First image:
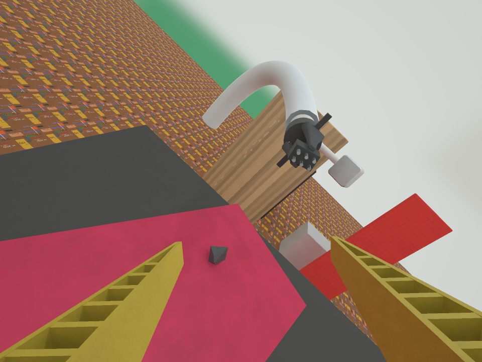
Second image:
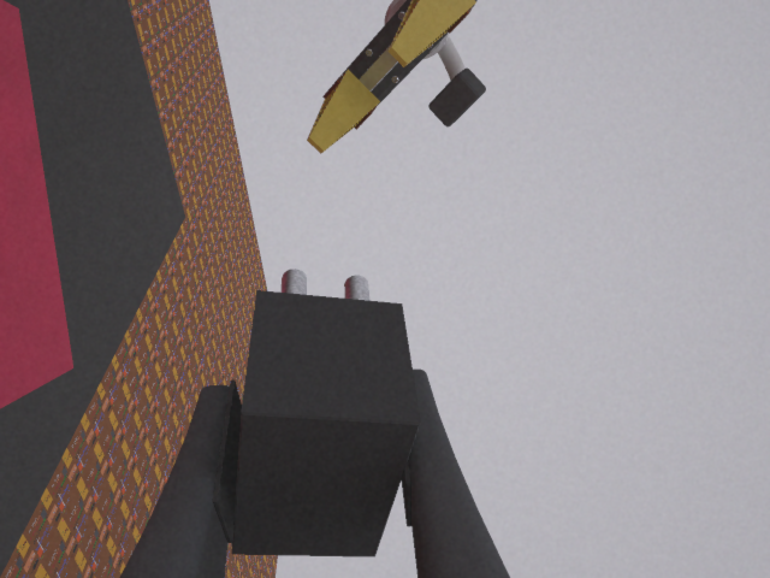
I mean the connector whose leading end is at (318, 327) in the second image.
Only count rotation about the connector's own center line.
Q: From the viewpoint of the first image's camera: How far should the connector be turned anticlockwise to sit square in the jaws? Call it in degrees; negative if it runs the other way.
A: -12

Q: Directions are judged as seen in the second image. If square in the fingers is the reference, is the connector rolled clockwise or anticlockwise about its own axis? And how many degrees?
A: 12 deg clockwise
